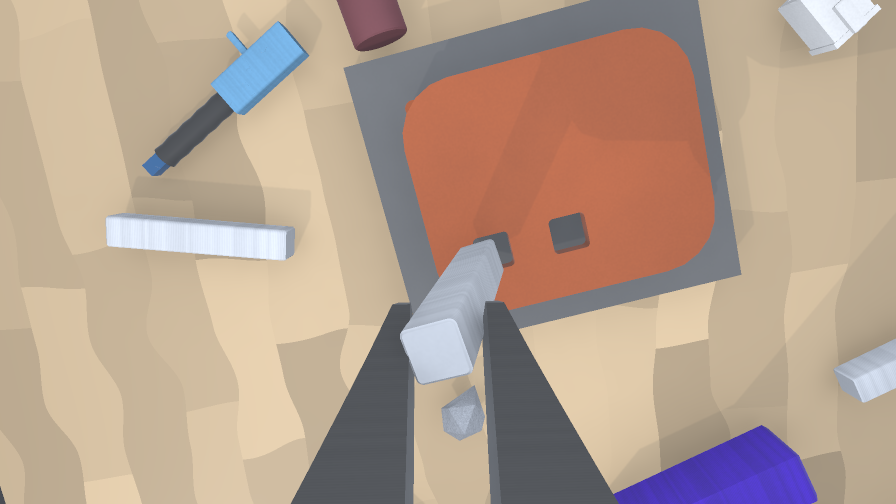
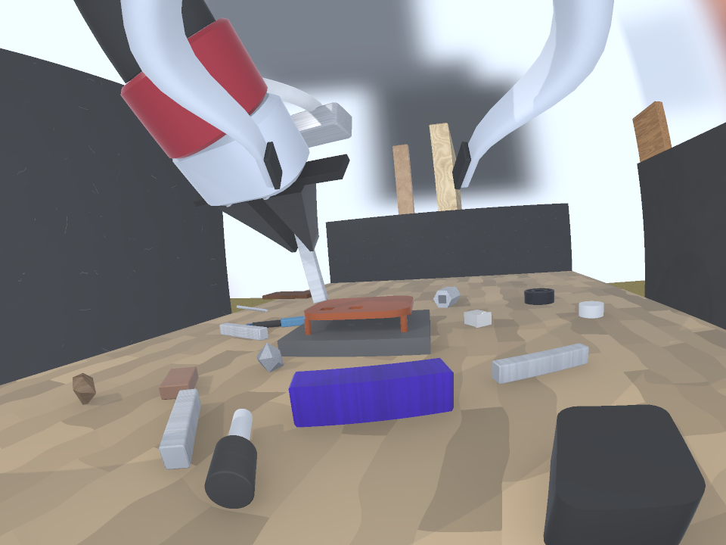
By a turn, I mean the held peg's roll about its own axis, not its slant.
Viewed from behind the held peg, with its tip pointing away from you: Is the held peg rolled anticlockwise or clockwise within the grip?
Anticlockwise

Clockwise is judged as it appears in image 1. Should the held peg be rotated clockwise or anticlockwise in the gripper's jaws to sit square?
Clockwise

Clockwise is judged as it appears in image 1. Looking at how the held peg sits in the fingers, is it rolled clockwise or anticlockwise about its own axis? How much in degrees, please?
Anticlockwise, 18.7°

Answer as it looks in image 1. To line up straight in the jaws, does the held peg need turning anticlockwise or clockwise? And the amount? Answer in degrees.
Clockwise, 18.7°
